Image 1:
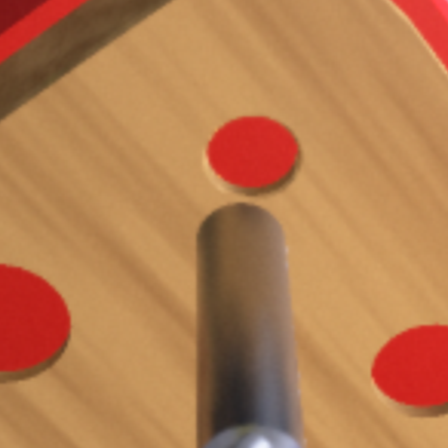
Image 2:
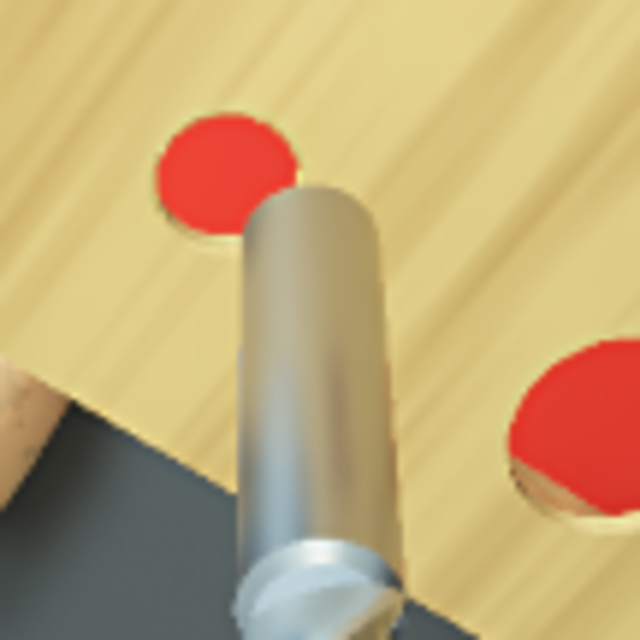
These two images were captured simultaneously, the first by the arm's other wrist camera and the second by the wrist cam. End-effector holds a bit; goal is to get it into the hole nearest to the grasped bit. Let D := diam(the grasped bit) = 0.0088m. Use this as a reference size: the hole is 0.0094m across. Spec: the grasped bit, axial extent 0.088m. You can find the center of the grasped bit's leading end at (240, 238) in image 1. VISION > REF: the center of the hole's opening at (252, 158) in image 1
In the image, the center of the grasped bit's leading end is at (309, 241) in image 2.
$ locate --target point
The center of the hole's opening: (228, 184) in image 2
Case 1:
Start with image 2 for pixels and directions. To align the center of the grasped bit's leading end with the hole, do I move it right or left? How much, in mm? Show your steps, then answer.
Leading end at (309, 241), hole at (228, 184)
Gap along the axis ≈ 8.2 mm
Pushed straight in, it lands at (300, 184)
Its miss has a component of 71.5 px right
Scale that way ≈ 15.46 px/mm
Offset = 71.5 / 15.46 = 4.6 mm
Final answer: left, 4.6 mm
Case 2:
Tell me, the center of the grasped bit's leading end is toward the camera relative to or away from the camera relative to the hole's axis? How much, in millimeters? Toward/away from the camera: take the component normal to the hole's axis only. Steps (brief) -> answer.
Image 2: leading end at (309, 241), hole at (228, 184)
Image 1: leading end at (240, 238), hole at (252, 158)
Let g be the gap along the axis, d the offset away from image 2's camera, and s the offset to the right in image 2
s ≈ 4.6 mm
In image 2 it looks 4.1 mm out along the axis: 0.43 g + 0.9 d - 0.03 s = 4.1
In image 1 it looks 7.8 mm out along the axis: 0.49 g - 0.22 d + 0.84 s = 7.8
Solving: g = 8.4 mm, d = 0.7 mm
Final answer: away, 0.7 mm
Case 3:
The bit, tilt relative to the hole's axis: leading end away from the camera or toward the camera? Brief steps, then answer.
If it were straight, the bit would be seen about 27° from end-on
It's seen about 28° from end-on
Its tail end leans 28 - 27 = 1° away from the camera, so its leading end points toward the camera
Final answer: toward
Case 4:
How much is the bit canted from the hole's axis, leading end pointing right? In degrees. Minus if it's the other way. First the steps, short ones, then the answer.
Leading end at (309, 241)
30 mm back along its center line: (318, 513)
If it were straight, that would be at (353, 495)
The difference has a component of 37.1 px left
At about 18.88 px/mm, that's 37.1 / 18.88 = 2.0 mm
Its tail end leans asin(2.0 / 30) = 4° that way, so its leading end points right
Final answer: 4
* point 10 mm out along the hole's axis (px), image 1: (257, 208)
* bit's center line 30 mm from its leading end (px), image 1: (248, 408)
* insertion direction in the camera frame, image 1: [0.01, -0.71, 0.71]
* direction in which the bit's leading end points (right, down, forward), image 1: [0.03, -0.65, 0.76]
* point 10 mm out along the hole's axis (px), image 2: (236, 254)
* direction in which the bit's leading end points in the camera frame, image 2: [0.03, -0.65, 0.76]
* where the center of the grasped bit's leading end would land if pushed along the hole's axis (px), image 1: (237, 195)
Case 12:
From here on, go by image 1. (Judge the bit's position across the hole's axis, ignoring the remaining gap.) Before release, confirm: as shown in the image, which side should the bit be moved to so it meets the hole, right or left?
Right
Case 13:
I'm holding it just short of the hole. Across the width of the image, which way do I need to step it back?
To the right.
